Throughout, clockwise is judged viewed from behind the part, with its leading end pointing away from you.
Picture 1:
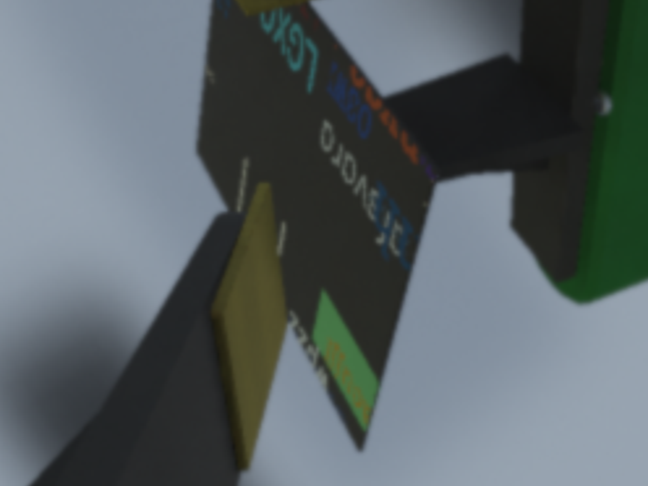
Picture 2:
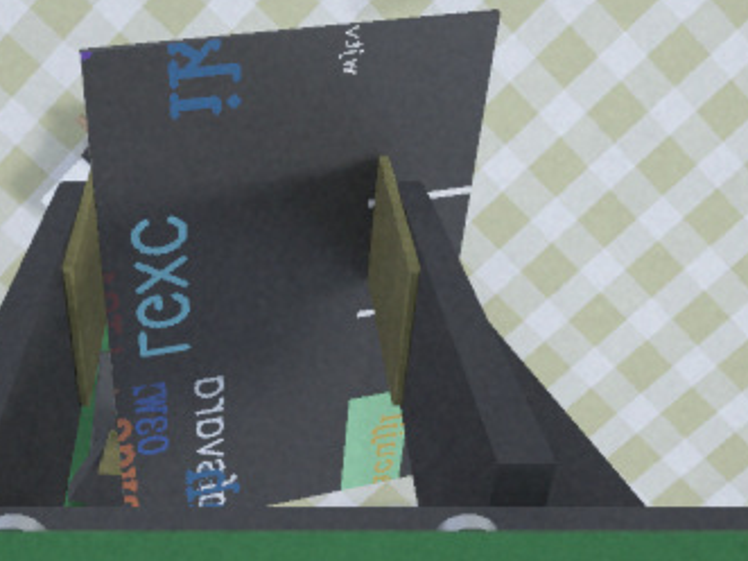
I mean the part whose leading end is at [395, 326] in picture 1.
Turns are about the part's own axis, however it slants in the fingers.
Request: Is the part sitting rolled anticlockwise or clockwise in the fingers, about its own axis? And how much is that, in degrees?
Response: anticlockwise, 15°
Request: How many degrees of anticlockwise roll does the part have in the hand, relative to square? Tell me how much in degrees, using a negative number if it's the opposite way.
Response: 15
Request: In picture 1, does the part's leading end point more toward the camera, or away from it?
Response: toward
